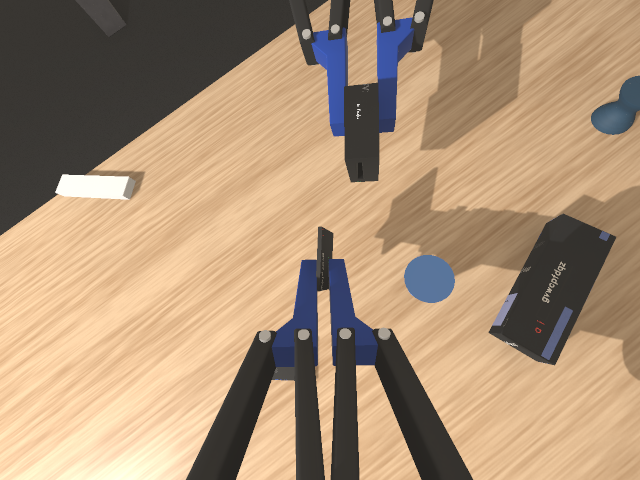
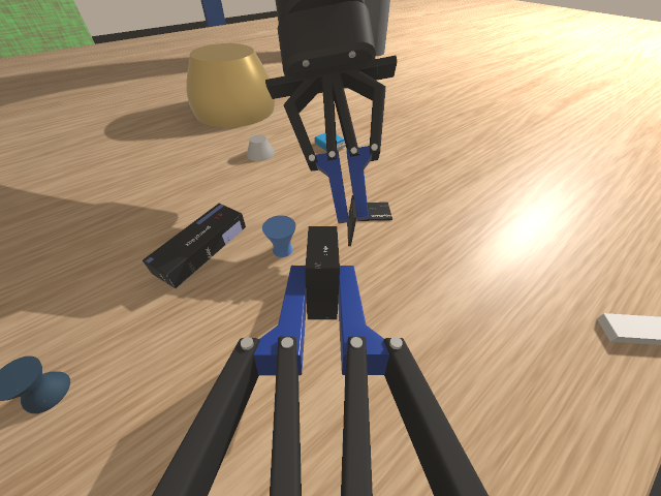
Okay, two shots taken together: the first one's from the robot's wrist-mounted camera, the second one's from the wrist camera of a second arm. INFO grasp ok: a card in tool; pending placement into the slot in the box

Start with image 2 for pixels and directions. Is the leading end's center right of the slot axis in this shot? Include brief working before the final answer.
Leading end at (352, 232), slot at (325, 251)
Gap along the axis ≈ 29.2 mm
Pushed straight in, it lands at (356, 259)
Its miss has a component of 29.7 px right
Scale that way ≈ 1.67 px/mm
Offset = 29.7 / 1.67 = 17.8 mm
Final answer: Yes
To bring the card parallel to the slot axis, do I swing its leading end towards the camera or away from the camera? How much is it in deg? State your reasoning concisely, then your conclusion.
Leading end at (352, 232)
30 mm back along its center line: (350, 210)
If it were straight, that would be at (349, 210)
The difference has a component of 0.2 px towards the camera
At about 1.14 px/mm, that's 0.2 / 1.14 = 0.2 mm
Its tail end leans asin(0.2 / 30) = 0° that way
Final answer: 0 degrees
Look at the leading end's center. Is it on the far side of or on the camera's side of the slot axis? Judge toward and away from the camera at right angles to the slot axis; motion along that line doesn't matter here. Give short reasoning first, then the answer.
Image 2: leading end at (352, 232), slot at (325, 251)
Image 1: leading end at (326, 229), slot at (359, 171)
Let g be the gap along the axis, d the offset away from image 2's camera, and s the offset to the right in image 2
s ≈ 17.7 mm
In image 2 it looks 12.8 mm out along the axis: 0.61 g - 0.79 d + 0.07 s = 12.8
In image 1 it looks 29.9 mm out along the axis: 0.95 g + 0.32 d - 0.02 s = 29.9
Solving: g = 29.2 mm, d = 7.9 mm
Final answer: Far side
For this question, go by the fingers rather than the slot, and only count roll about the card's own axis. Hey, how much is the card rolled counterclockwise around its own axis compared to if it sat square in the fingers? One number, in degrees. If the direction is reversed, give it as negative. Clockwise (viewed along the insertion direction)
16
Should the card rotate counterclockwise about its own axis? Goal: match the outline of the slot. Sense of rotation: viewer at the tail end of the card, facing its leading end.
No
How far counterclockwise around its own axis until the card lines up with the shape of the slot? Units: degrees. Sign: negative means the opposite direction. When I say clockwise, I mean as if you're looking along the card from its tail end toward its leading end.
-5
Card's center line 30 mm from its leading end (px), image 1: (324, 286)
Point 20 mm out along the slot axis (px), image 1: (360, 209)
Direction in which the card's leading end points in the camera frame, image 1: [0.04, -0.99, 0.10]
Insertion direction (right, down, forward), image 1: [0.00, -1.00, 0.10]
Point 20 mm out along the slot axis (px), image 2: (325, 232)
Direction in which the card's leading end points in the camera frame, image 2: [-0.02, 0.61, -0.79]
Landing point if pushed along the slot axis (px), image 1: (326, 177)
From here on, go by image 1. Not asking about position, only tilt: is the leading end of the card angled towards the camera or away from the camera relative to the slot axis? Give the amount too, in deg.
0 degrees
